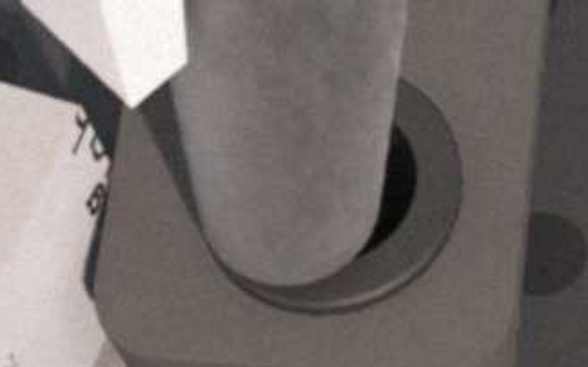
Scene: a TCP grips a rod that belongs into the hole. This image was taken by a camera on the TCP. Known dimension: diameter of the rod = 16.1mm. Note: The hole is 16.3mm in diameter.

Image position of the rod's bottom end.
(287, 196)
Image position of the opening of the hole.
(325, 181)
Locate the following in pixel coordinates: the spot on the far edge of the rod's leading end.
(267, 111)
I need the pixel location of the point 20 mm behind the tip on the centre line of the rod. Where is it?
(284, 106)
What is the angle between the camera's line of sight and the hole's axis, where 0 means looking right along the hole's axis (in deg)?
27
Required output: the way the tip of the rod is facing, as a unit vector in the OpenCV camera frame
[0.10, 0.11, 0.99]
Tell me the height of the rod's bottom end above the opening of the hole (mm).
3.1
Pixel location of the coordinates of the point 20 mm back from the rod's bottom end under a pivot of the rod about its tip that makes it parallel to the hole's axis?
(254, 77)
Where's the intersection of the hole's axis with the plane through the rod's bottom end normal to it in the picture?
(322, 165)
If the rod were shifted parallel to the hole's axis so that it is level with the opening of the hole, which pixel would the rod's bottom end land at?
(292, 212)
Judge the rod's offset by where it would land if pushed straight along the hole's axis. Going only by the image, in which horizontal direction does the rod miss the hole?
Leftward
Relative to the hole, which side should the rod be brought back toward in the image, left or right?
Right
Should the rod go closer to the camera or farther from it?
Farther
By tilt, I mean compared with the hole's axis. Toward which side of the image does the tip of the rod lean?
Left
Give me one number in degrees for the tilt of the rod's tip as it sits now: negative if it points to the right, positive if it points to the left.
+5°
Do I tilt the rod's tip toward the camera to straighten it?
Yes.
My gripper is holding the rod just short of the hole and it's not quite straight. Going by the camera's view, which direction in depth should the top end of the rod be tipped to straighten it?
Away from the camera
